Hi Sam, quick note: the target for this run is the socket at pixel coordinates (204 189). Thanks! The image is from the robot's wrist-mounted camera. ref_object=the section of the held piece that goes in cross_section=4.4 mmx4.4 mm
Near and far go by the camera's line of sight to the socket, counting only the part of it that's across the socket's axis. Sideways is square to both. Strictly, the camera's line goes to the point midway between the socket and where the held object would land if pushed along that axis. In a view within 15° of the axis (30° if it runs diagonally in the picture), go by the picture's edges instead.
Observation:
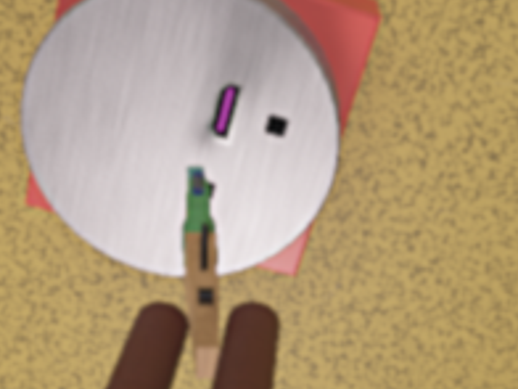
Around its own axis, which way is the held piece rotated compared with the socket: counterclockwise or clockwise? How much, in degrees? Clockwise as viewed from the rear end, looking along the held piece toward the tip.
Can't tell exactly from this view: somewhere between 16° clockwise and 24° counterclockwise. I'd look again from closer, or from another side.
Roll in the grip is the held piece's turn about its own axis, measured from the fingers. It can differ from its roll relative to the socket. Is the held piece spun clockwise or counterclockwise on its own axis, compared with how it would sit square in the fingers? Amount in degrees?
Unclear from this view: somewhere between 30° clockwise and 10° counterclockwise. I'd look again from closer, or from another side.
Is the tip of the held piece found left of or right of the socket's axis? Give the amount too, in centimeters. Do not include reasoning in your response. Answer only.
left, 0.35 cm
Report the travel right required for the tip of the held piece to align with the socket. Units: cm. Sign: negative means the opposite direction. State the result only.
+0.35
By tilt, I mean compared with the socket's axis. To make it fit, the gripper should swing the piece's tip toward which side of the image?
Right
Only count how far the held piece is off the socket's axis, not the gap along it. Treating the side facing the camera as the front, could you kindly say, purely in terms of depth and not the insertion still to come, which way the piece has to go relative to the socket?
Toward the back
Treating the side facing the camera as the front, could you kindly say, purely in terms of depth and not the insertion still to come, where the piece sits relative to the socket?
In front of it
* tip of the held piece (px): (195, 173)
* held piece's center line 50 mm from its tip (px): (202, 293)
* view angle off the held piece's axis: 26°
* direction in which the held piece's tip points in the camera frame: [-0.19, -0.44, 0.88]
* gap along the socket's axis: 0.85 cm
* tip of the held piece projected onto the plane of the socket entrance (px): (201, 160)
